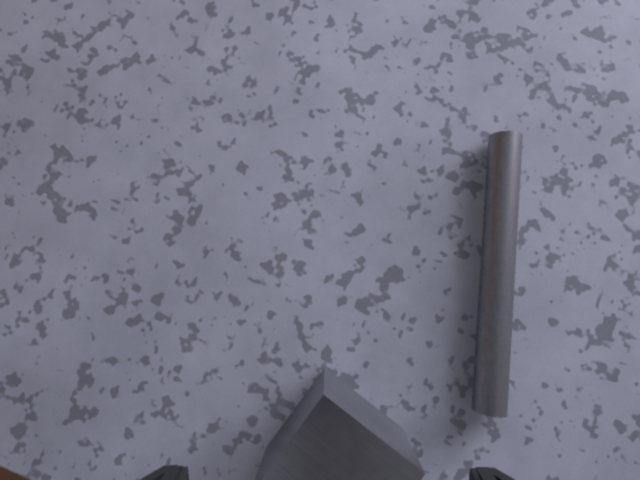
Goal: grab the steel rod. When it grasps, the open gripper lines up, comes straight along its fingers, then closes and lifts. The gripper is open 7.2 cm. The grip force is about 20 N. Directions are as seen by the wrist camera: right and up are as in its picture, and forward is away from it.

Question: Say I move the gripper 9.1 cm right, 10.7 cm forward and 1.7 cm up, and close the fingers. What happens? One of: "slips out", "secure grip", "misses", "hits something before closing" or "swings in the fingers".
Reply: secure grip

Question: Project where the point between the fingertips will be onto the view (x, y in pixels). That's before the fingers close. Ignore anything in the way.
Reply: (500, 323)

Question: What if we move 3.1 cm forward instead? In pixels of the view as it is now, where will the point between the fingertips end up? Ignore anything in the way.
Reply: (326, 421)

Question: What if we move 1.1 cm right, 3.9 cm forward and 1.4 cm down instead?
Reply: (357, 449)

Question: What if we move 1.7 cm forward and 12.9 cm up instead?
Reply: (326, 12)

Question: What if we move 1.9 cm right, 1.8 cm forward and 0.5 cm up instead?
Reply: (388, 421)

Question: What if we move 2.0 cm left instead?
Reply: (250, 474)
